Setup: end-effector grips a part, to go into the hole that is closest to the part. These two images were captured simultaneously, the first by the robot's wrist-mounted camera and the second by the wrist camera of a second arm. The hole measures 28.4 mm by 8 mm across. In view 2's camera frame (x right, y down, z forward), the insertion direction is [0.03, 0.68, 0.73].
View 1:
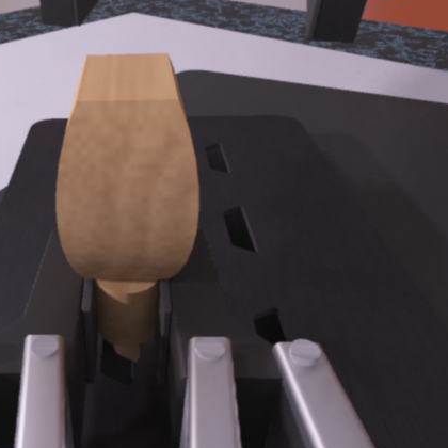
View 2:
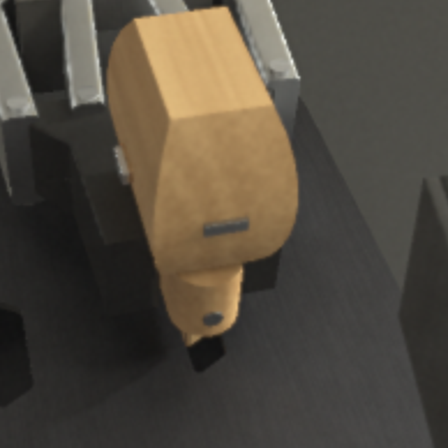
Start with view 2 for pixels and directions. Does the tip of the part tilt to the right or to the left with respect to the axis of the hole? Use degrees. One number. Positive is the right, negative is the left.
0
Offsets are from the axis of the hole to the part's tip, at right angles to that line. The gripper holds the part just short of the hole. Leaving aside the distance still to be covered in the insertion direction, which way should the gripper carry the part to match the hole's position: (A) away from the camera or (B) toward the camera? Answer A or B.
A
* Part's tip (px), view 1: (126, 330)
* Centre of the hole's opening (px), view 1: (117, 342)
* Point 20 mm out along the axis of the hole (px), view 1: (116, 283)
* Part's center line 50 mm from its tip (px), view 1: (126, 150)
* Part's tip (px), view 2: (185, 305)
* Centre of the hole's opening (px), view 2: (196, 317)
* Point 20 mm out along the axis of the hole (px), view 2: (200, 255)
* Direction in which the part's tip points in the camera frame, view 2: [0.02, 0.68, 0.73]
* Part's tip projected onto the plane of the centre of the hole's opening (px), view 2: (185, 318)
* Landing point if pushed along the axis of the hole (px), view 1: (126, 342)
